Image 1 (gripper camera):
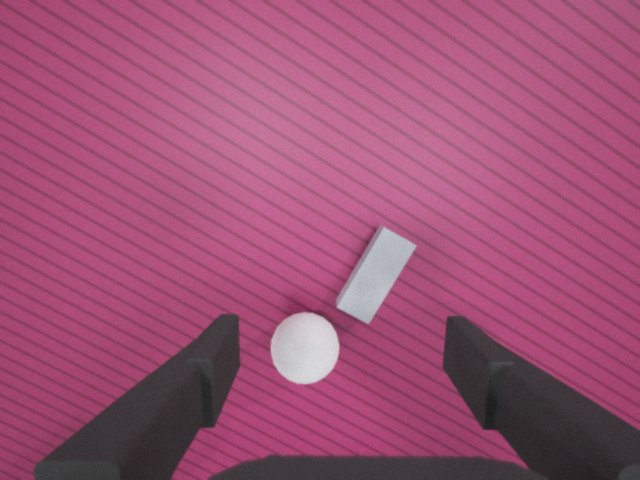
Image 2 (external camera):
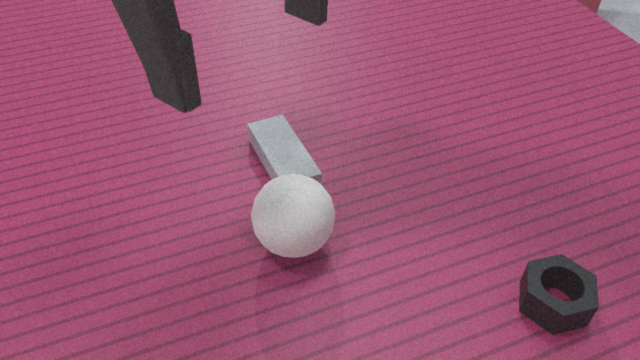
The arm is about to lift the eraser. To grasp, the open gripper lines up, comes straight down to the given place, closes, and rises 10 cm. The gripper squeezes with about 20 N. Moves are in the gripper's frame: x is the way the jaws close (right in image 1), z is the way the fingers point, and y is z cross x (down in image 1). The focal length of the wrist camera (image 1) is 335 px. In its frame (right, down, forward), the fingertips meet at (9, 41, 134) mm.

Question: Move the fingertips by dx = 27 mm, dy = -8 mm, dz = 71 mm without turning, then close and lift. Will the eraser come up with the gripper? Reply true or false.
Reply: false
